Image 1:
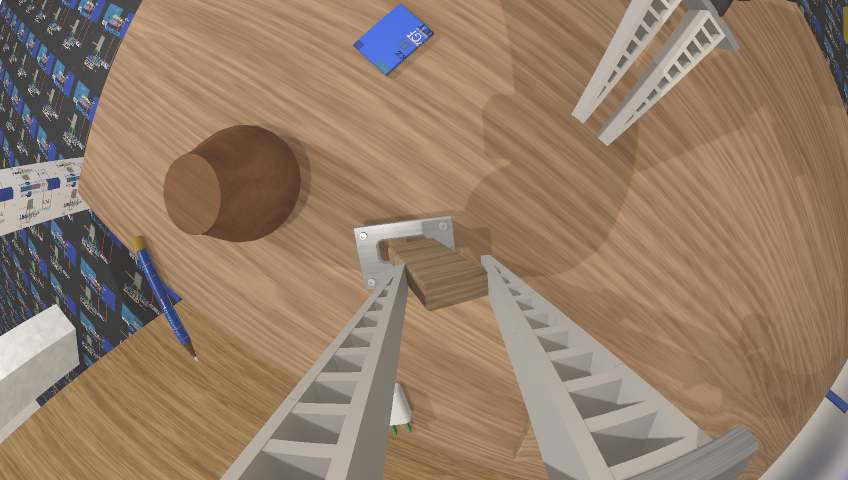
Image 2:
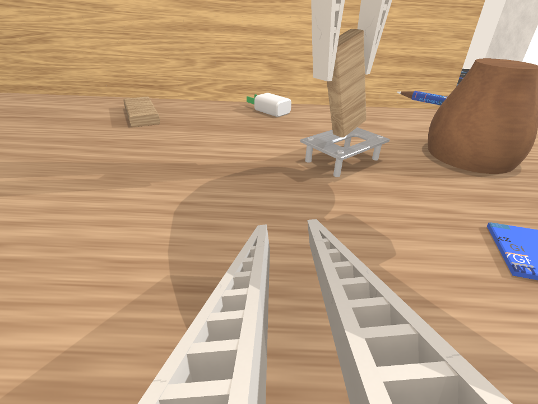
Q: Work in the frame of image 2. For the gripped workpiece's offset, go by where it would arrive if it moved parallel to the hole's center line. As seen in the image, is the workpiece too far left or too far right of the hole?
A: Too far left

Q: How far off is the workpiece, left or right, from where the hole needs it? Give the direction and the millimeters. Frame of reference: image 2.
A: 2.2 mm left

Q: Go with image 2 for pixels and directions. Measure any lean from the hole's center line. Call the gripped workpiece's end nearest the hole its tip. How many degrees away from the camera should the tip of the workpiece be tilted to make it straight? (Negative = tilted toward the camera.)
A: -15°

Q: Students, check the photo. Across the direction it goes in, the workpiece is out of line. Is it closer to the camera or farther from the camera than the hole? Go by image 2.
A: Closer

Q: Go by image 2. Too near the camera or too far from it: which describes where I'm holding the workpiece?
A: Too near the camera.

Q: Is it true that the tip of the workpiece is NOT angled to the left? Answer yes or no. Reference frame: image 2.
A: yes

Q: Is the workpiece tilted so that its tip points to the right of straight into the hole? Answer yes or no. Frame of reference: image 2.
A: yes

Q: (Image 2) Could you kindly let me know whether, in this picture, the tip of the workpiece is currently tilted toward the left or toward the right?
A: The tip is tilted toward the right.
